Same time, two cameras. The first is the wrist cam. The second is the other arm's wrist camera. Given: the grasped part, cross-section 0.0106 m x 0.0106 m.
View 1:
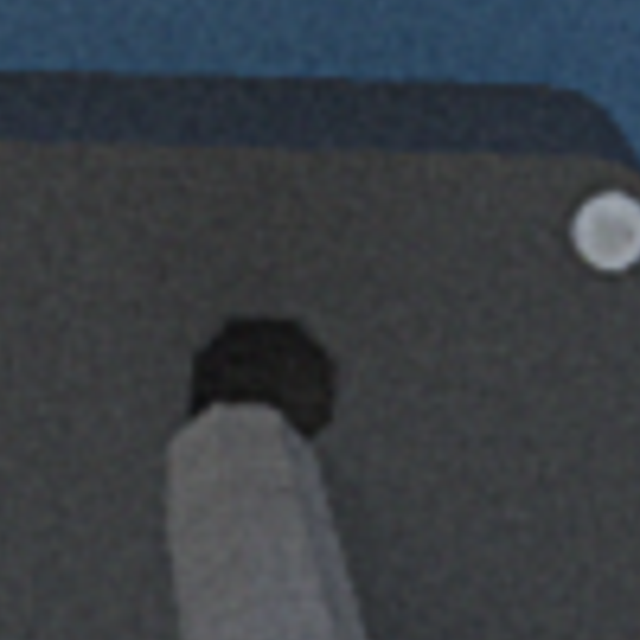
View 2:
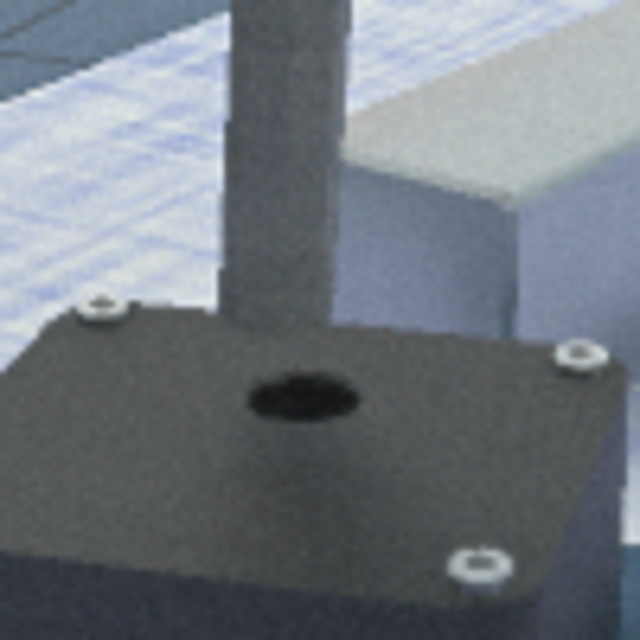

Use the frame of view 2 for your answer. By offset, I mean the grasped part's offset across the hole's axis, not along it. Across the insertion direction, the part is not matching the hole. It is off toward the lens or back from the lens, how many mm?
Toward the lens, 3 mm.
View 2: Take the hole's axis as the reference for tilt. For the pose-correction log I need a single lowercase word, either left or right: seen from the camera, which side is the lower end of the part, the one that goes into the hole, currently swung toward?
left
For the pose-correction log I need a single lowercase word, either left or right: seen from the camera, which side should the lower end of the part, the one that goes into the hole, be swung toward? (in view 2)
right
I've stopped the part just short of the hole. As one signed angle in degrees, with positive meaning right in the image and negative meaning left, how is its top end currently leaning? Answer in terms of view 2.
4°
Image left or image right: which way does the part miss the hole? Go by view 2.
Image left
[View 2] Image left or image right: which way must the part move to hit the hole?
Image right
